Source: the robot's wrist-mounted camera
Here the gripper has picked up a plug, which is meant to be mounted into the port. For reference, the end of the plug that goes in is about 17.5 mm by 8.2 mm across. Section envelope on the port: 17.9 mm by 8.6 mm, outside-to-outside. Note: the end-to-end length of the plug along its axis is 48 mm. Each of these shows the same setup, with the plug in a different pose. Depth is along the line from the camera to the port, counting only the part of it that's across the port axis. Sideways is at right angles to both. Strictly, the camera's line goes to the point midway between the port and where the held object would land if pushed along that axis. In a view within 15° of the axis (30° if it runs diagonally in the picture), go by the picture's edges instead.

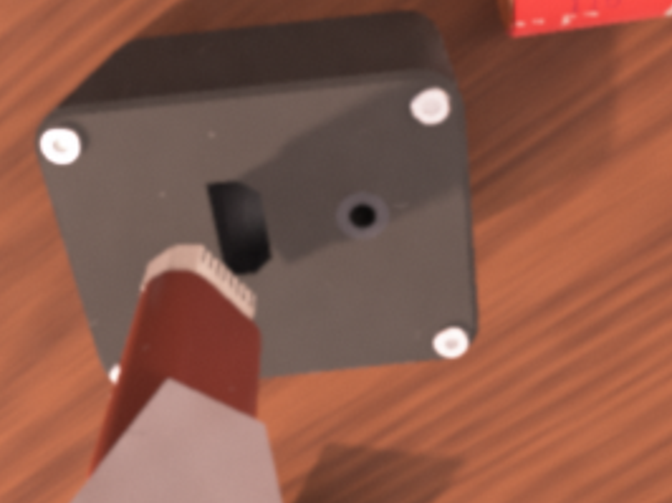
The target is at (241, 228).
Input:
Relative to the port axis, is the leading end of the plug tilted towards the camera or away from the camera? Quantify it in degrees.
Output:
Towards, 1 degree

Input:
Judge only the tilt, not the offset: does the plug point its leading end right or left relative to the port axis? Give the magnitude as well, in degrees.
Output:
Left, 5 degrees

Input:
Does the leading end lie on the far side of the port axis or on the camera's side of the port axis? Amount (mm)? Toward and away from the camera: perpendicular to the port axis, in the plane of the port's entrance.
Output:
Far side, 4.5 mm
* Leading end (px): (208, 284)
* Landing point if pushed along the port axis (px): (221, 247)
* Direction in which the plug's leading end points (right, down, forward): [-0.12, -0.44, 0.89]

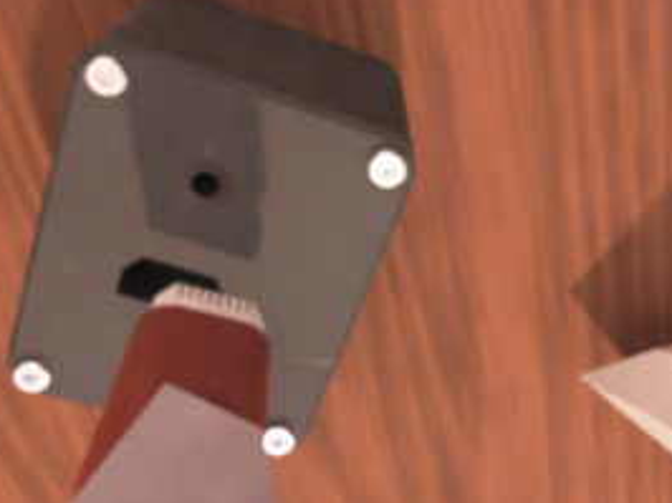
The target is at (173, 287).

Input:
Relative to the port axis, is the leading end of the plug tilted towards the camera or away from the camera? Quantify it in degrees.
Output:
Away, 6 degrees

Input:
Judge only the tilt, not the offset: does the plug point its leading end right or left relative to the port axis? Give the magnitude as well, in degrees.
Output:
Left, 2 degrees

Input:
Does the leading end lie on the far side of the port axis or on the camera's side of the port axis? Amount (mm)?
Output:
Camera's side, 4.2 mm
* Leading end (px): (209, 314)
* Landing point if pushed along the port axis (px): (219, 280)
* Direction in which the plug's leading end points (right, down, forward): [-0.12, -0.32, 0.94]

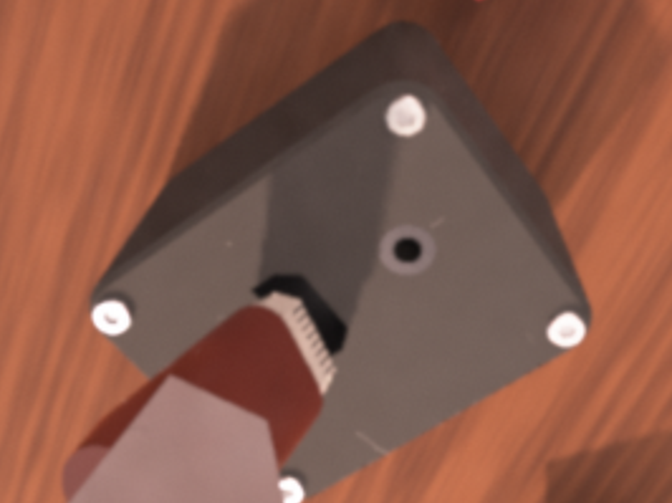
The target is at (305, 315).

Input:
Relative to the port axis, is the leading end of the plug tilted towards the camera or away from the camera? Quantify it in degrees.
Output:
Away, 8 degrees

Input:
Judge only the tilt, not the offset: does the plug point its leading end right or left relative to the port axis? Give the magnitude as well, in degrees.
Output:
Right, 16 degrees

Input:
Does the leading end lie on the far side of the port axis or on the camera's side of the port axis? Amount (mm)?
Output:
Far side, 2.1 mm
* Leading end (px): (296, 342)
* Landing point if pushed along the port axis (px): (300, 325)
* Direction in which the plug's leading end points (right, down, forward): [0.25, -0.19, 0.95]

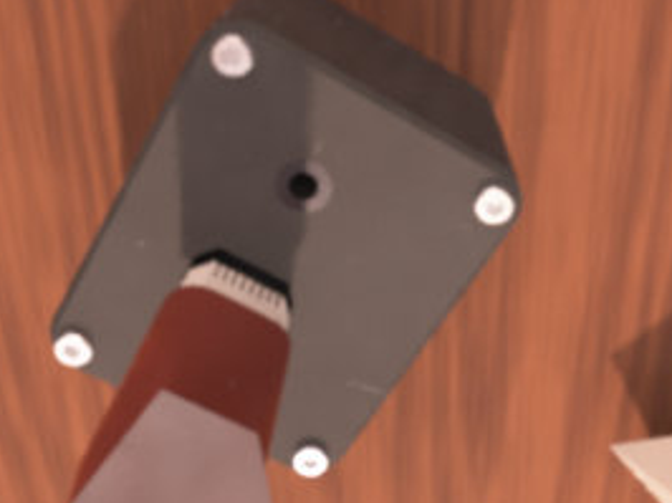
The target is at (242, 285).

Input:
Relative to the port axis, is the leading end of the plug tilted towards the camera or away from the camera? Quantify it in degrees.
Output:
0 degrees

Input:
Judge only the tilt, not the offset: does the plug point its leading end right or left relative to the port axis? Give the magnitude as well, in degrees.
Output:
0 degrees

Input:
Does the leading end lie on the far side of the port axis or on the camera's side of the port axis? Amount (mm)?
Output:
0.0 mm
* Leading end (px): (238, 298)
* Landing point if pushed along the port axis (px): (242, 285)
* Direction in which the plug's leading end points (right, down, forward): [0.00, -0.38, 0.92]

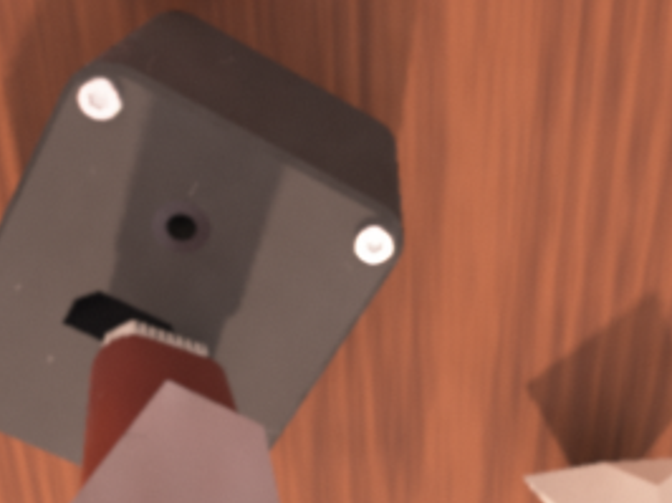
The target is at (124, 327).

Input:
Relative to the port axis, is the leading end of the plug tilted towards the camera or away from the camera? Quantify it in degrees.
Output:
Away, 18 degrees

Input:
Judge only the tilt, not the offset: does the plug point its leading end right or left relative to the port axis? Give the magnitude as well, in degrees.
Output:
Left, 10 degrees

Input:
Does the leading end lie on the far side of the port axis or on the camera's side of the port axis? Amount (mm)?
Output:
Far side, 0.5 mm
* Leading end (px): (158, 356)
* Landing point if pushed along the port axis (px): (163, 346)
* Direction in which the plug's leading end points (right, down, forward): [-0.33, -0.16, 0.93]

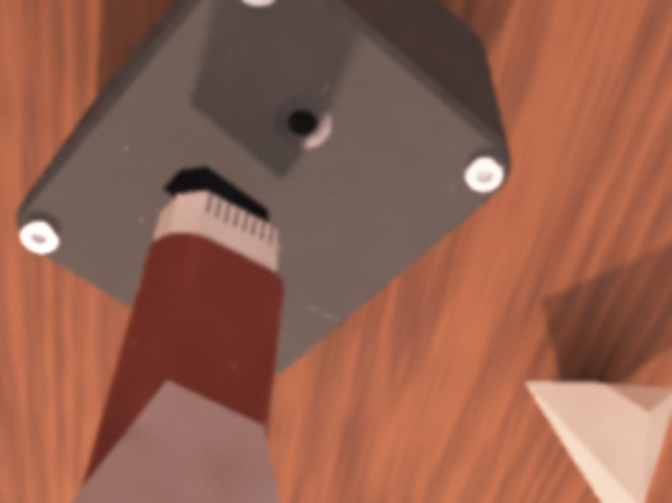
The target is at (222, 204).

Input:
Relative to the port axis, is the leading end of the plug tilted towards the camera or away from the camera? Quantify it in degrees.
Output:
Towards, 11 degrees

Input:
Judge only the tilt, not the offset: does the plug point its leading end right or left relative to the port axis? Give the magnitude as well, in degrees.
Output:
Left, 4 degrees

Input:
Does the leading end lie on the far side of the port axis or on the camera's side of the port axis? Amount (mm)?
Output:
Camera's side, 5.3 mm
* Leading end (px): (227, 223)
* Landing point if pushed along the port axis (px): (240, 181)
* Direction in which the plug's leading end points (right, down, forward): [-0.01, -0.69, 0.72]

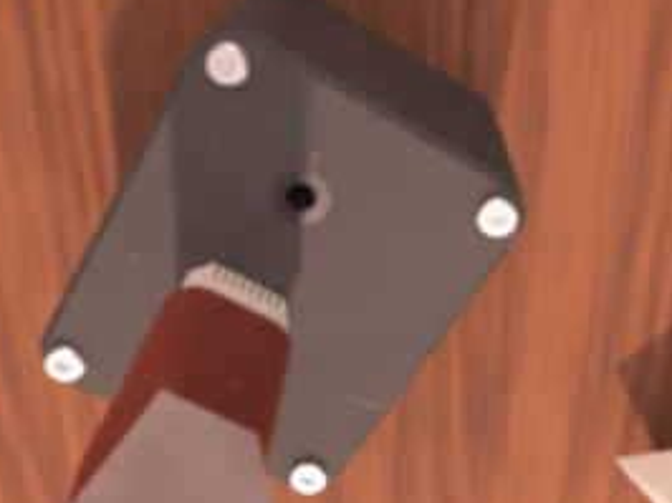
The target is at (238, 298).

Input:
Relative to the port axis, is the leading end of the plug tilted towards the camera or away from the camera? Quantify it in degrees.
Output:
0 degrees

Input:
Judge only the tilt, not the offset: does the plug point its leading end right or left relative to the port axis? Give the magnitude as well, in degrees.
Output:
0 degrees

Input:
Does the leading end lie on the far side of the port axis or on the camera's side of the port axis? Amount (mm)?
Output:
0.0 mm
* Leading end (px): (238, 299)
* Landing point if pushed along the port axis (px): (238, 298)
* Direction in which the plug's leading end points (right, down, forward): [0.00, -0.38, 0.93]

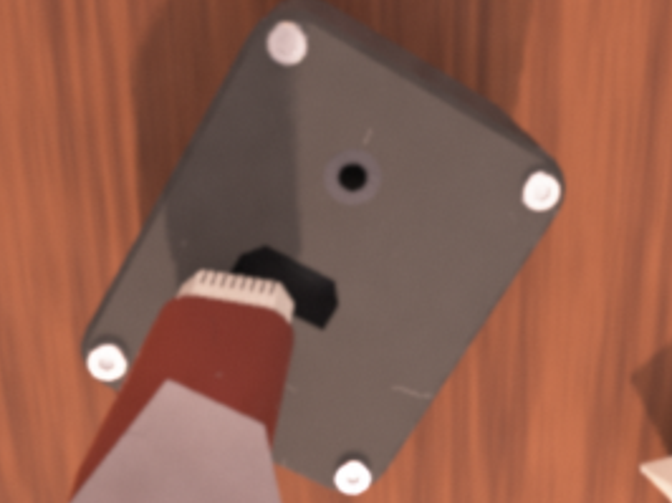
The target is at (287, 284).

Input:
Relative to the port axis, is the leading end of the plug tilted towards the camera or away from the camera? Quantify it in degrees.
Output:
Towards, 8 degrees

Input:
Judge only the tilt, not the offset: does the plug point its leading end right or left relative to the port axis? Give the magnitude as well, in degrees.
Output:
Right, 3 degrees

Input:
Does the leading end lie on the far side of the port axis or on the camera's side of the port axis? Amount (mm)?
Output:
Far side, 3.3 mm
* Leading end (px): (238, 298)
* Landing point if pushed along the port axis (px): (238, 295)
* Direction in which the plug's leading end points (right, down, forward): [0.00, -0.38, 0.92]
